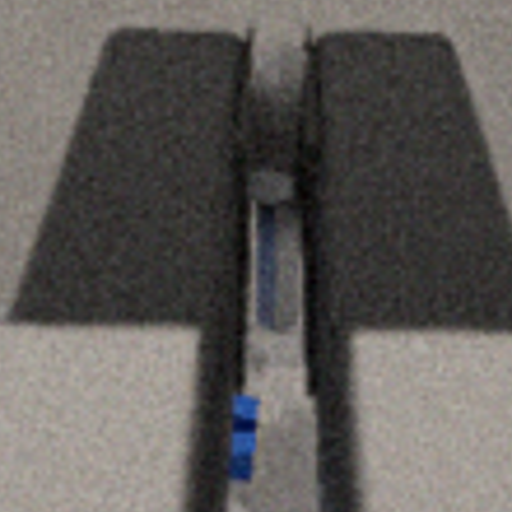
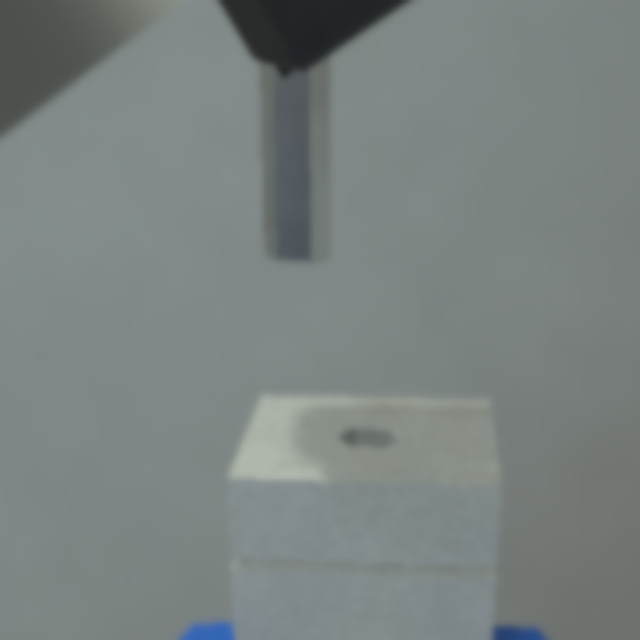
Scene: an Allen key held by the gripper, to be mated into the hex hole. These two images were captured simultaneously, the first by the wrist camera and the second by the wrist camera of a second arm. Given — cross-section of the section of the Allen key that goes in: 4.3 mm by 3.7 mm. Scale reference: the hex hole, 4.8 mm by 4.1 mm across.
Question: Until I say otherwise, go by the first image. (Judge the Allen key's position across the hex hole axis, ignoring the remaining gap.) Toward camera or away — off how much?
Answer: 5 mm away from the camera.
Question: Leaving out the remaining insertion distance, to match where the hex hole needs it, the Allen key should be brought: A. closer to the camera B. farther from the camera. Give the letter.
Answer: A
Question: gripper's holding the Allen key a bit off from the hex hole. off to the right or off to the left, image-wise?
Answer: to the left
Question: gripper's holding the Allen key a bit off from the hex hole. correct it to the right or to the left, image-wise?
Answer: to the right
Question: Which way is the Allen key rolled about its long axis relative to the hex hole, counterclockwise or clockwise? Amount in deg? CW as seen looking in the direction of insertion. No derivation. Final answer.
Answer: Clockwise, 1°
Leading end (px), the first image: (277, 316)
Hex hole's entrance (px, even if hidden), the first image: (350, 453)
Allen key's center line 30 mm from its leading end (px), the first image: (280, 92)
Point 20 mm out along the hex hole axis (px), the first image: (358, 328)
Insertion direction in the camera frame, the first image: [0.02, 0.67, 0.74]
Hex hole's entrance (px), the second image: (369, 436)
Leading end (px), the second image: (297, 258)
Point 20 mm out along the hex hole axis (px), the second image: (373, 158)
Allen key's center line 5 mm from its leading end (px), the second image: (296, 177)
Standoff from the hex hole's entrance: 15 mm
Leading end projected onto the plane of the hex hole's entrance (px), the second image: (300, 471)
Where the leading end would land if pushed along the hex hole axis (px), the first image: (276, 408)
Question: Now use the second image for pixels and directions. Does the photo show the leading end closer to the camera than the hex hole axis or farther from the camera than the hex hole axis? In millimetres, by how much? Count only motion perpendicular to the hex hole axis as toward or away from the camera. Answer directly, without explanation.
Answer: Closer, 7 mm
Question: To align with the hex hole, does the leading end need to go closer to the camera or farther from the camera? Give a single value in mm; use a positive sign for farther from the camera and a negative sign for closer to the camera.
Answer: 7
